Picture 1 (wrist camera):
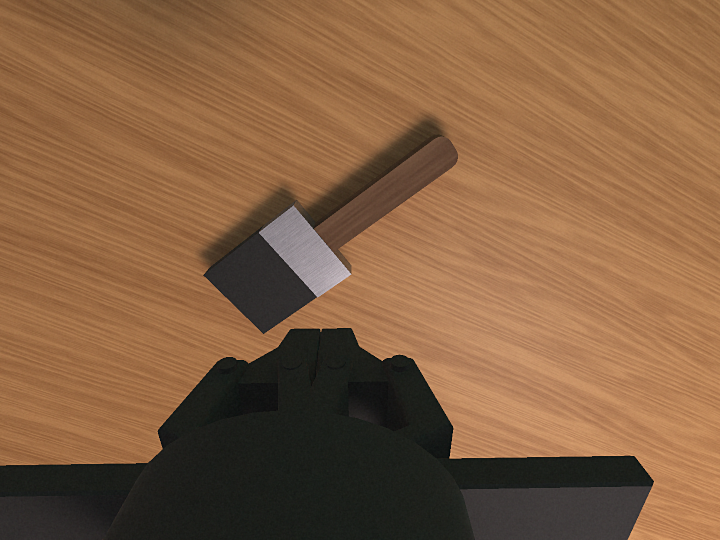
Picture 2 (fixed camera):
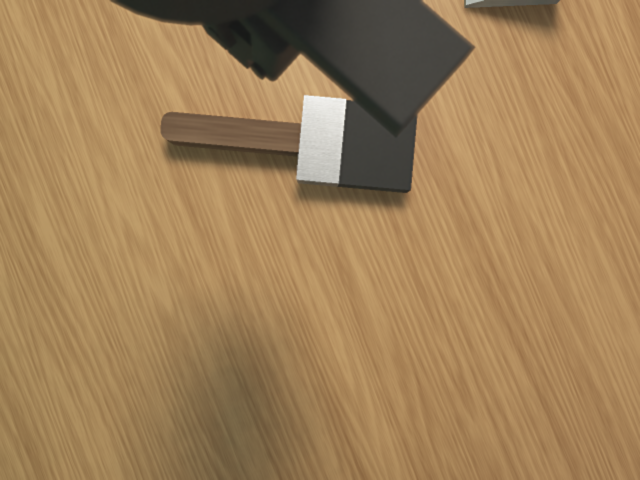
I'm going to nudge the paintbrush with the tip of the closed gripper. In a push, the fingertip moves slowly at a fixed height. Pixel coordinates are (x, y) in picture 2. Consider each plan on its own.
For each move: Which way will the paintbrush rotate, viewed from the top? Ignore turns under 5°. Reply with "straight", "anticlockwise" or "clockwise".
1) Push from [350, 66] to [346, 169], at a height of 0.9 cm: clockwise
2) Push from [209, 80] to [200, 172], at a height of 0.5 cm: anticlockwise
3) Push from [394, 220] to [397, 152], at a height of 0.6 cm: anticlockwise
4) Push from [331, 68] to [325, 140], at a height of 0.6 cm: clockwise
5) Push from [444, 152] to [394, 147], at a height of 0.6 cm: straight
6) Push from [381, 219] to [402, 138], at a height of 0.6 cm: anticlockwise
